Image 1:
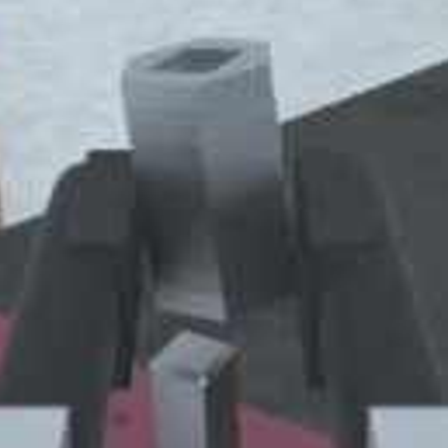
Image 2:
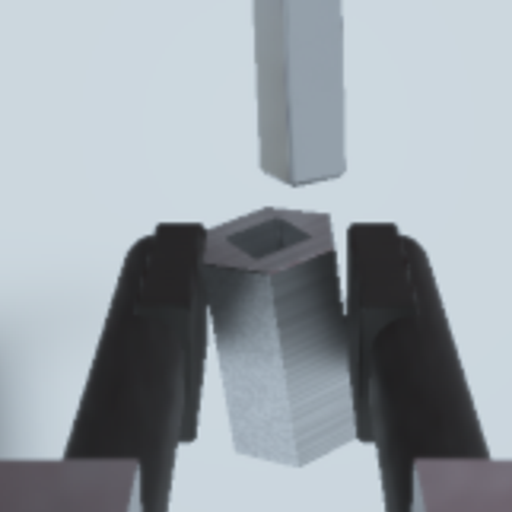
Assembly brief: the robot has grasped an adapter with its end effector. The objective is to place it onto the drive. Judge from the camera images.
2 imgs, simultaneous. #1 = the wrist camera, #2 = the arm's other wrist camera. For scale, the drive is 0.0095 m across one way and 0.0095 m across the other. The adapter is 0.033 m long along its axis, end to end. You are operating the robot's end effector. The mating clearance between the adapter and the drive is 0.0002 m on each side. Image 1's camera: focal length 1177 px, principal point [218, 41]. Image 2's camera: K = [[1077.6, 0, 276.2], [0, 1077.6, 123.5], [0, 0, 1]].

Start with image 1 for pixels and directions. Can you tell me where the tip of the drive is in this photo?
[192, 351]
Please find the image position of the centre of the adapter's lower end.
[228, 283]
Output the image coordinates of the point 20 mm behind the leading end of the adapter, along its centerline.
[209, 151]
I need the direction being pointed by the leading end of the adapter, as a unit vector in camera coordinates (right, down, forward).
[0.13, 0.95, 0.27]
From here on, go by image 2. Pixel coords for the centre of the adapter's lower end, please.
[267, 237]
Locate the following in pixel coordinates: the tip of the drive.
[302, 176]
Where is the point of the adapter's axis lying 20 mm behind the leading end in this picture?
[285, 352]
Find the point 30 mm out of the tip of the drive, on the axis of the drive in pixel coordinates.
[308, 365]
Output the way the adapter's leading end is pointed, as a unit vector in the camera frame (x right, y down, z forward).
[-0.13, -0.93, -0.35]
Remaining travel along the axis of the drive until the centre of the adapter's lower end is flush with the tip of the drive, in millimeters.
10 mm
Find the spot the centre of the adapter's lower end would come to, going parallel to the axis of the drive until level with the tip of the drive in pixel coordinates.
[265, 173]
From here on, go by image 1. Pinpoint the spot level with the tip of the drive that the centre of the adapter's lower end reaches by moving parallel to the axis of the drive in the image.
[230, 341]
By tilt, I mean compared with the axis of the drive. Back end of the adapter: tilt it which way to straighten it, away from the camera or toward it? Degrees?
Toward the camera, 6°
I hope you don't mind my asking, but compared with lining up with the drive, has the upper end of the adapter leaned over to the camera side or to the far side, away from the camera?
Far side
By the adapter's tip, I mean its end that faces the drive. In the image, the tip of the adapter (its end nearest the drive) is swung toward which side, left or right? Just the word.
right
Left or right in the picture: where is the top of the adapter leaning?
Left
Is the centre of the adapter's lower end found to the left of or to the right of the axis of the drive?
right
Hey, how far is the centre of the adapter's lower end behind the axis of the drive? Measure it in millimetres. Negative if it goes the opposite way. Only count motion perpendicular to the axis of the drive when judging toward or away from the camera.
+2
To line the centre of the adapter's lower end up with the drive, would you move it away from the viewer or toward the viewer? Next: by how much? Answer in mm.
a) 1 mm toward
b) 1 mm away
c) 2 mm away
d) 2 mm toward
d
